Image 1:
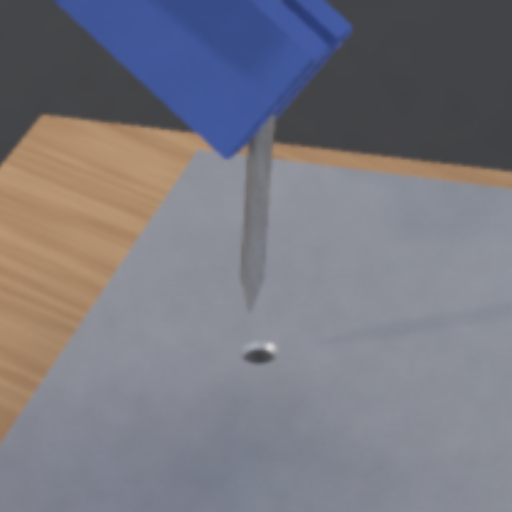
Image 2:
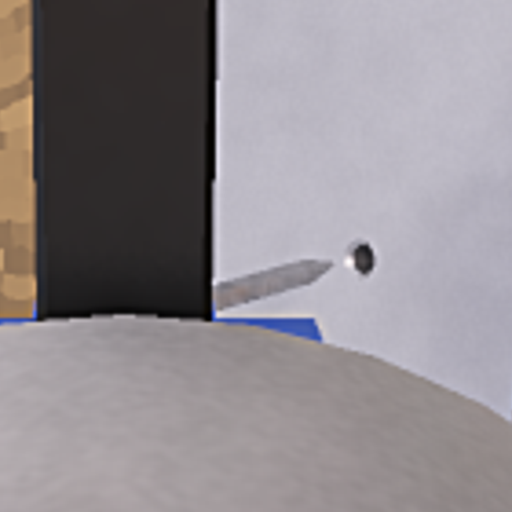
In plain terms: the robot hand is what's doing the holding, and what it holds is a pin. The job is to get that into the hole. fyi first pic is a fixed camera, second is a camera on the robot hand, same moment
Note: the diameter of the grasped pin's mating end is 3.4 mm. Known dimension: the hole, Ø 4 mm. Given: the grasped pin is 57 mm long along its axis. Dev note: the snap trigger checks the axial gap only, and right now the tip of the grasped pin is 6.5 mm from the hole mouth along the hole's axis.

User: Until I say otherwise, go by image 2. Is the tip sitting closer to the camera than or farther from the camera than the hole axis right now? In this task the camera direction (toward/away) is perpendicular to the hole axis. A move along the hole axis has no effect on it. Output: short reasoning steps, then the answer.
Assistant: Image 2: tip at [333, 264], hole at [359, 259]
Image 1: tip at [250, 311], hole at [259, 352]
Let g be the gap along the axis, d the offset away from image 2's camera, and s the offset downward in image 2
s ≈ 0.5 mm
In image 2 it looks 3.5 mm out along the axis: 0.66 g + 0.75 d = 3.5
In image 1 it looks -1.2 mm across the axis (right is positive): 1.0 d + 0.06 s = -1.2
Solving: g = 6.7 mm, d = -1.2 mm
Answer: Closer
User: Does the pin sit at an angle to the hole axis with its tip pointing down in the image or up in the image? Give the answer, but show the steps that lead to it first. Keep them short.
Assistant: Tip at [333, 264]
10 mm back along its center line: [278, 279]
If it were straight, that would be at [280, 267]
The difference has a component of 12.7 px down in the image
At about 7.83 px/mm, that's 12.7 / 7.83 = 1.6 mm
Its rear end leans asin(1.6 / 10) = 9° that way, so its tip points up in the image
Answer: Up
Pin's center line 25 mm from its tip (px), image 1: [260, 139]
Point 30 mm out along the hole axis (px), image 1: [256, 164]
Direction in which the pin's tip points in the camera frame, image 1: [0.00, 0.89, 0.46]
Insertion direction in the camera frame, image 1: [0.08, 0.80, 0.59]
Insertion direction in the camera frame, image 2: [0.80, 0.04, 0.60]
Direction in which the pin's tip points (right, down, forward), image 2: [0.81, -0.13, 0.57]
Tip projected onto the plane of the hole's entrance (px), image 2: [366, 262]
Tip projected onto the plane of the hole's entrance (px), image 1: [250, 350]
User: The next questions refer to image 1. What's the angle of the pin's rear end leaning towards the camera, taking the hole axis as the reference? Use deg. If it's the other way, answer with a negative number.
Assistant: -9
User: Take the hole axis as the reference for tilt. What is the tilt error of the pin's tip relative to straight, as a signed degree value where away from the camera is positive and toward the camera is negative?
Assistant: -9°
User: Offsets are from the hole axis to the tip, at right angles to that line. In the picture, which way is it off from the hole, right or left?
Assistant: left
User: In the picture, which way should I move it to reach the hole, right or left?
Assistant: right
